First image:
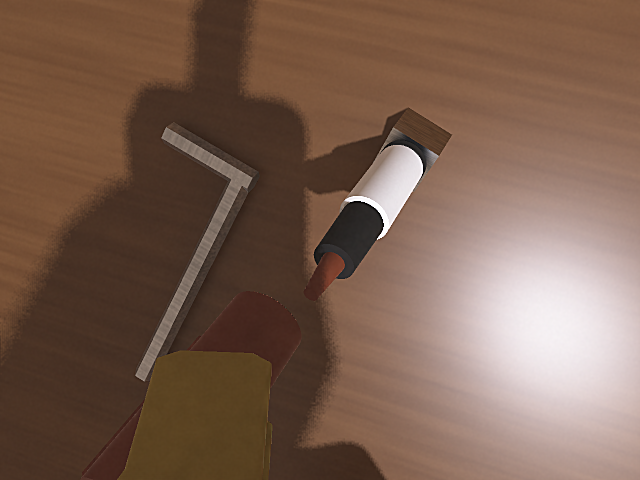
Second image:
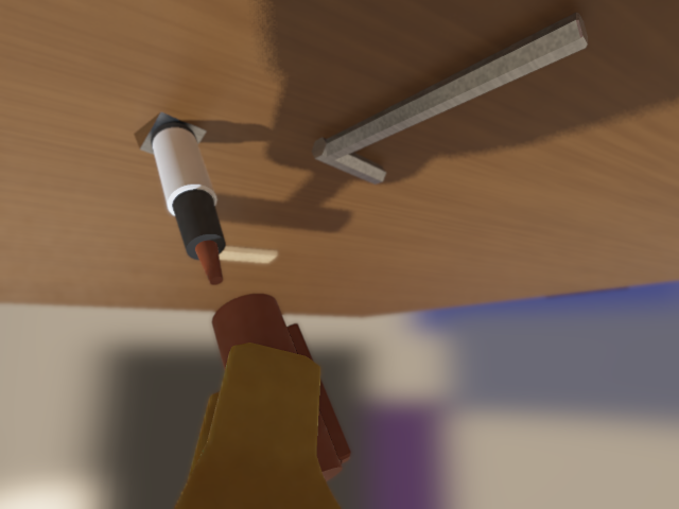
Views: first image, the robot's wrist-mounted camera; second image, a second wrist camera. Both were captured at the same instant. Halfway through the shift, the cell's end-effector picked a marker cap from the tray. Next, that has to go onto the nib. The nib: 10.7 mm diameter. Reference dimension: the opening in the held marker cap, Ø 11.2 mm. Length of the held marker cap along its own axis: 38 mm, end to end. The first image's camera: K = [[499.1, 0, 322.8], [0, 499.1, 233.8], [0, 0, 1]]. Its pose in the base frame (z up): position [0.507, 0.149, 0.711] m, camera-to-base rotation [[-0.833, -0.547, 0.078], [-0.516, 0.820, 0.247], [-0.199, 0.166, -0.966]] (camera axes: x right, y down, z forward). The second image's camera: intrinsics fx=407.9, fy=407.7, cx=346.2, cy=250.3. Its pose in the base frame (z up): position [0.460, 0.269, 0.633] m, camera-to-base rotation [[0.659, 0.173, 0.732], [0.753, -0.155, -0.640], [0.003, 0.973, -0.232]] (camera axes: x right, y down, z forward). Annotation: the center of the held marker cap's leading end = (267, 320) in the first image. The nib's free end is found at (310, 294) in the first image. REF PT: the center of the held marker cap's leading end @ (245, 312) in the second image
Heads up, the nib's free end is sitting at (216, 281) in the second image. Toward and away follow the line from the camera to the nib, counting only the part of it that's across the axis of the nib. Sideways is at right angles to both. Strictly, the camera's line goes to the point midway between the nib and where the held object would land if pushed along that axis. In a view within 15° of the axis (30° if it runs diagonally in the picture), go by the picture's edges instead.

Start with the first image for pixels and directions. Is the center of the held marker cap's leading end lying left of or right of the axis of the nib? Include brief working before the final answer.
Leading end at (267, 320), nib at (310, 294)
Gap along the axis ≈ 9.7 mm
Pushed straight on, it lands at (292, 287)
Its miss has a component of 19.5 px left
Scale that way ≈ 4.98 px/mm
Offset = 19.5 / 4.98 = 3.9 mm
Answer: Left
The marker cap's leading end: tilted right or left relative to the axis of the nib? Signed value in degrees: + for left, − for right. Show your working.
Leading end at (267, 320)
10 mm back along its center line: (237, 360)
If it were straight, that would be at (237, 360)
The difference has a component of 0.0 px left
At about 5.71 px/mm, that's 0.0 / 5.71 = 0.0 mm
Its rear end leans asin(0.0 / 10) = 0° that way
Answer: 0
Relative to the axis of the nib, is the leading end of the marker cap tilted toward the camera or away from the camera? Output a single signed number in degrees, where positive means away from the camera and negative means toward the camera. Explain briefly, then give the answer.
Leading end at (267, 320)
10 mm back along its center line: (237, 360)
If it were straight, that would be at (237, 360)
The difference has a component of 0.0 px away from the camera
At about 2.62 px/mm, that's 0.0 / 2.62 = 0.0 mm
Its rear end leans asin(0.0 / 10) = 0° that way
Answer: 0
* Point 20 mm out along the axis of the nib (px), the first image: (256, 371)
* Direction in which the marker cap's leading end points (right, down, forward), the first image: [0.45, -0.58, 0.68]
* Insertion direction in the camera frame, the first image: [0.45, -0.58, 0.68]
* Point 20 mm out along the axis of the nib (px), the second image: (239, 356)
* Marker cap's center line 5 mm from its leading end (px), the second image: (251, 331)
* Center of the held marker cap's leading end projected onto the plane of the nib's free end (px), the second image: (234, 279)
